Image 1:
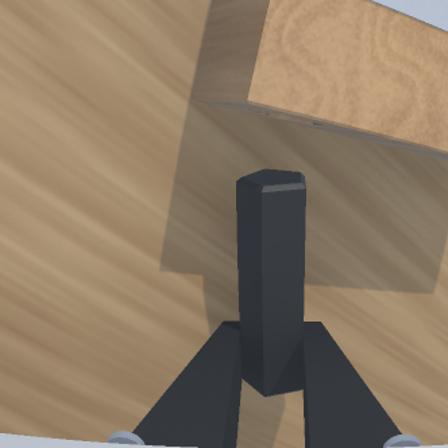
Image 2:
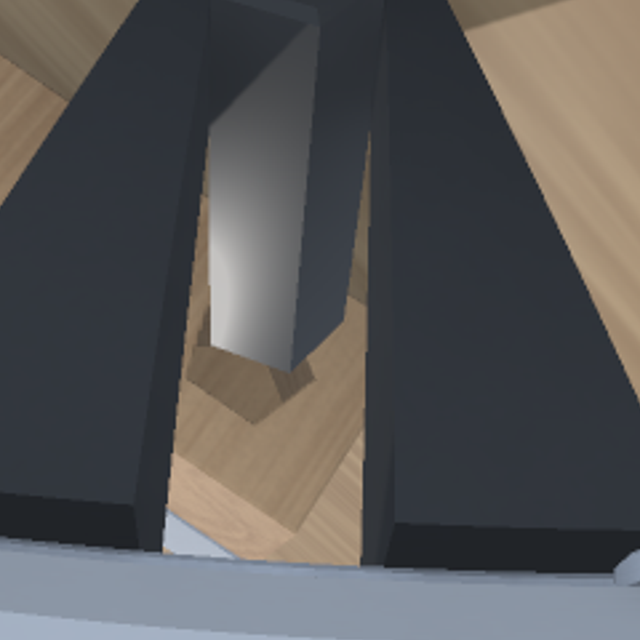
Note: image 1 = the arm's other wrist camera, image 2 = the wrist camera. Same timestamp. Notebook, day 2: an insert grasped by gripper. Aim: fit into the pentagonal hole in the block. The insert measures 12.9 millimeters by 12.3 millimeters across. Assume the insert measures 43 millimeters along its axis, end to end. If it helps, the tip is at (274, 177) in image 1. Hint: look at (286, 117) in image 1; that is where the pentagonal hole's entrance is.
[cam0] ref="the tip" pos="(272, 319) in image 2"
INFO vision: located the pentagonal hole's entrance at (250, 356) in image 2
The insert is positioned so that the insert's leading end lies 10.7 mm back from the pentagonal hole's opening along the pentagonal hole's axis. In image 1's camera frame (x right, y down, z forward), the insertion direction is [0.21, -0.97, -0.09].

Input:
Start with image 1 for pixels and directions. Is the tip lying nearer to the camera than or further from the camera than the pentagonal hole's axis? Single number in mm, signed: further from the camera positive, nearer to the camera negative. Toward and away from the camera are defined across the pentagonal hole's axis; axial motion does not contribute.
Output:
0.2

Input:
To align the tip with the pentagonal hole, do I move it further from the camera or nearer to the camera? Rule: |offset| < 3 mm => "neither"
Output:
neither
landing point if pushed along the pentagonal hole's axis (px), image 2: (250, 355)
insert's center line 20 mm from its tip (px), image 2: (280, 179)
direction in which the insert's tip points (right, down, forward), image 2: [-0.05, 0.67, 0.74]
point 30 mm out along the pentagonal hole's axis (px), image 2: (323, 241)

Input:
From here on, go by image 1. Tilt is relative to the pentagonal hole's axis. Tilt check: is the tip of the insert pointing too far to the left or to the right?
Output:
left

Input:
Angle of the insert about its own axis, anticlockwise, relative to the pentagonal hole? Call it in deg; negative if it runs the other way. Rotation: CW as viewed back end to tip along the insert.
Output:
8

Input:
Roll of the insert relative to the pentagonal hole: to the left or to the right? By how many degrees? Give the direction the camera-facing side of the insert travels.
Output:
8° left
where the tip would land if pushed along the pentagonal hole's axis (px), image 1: (286, 118)

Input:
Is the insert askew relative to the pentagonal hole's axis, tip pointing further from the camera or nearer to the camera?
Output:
nearer
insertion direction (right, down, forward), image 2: [-0.23, 0.44, 0.87]
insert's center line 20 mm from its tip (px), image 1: (274, 279)
